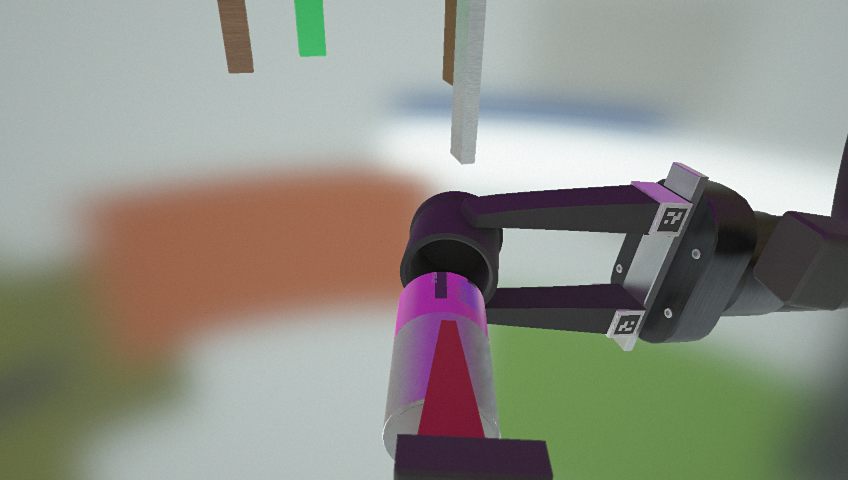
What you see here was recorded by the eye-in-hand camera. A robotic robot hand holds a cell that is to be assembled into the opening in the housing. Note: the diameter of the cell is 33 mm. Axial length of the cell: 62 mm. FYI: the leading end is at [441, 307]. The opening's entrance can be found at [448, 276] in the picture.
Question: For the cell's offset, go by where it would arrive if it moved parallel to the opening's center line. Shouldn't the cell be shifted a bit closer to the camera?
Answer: No
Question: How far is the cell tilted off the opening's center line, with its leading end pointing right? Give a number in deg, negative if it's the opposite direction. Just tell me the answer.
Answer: -6
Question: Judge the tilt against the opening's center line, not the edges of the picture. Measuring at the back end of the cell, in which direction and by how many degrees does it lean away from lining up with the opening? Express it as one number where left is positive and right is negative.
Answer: -6°
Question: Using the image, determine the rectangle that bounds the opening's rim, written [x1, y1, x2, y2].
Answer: [408, 241, 489, 309]
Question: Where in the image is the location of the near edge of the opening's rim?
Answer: [454, 242]
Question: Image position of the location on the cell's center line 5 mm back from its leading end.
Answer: [441, 315]
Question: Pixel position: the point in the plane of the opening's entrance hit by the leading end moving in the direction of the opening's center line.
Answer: [448, 271]
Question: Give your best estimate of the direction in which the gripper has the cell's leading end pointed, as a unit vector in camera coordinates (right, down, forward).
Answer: [0.03, -0.49, 0.87]
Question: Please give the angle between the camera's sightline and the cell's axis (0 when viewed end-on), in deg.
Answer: 37
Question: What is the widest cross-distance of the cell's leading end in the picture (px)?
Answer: 86
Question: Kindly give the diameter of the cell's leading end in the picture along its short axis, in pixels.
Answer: 69
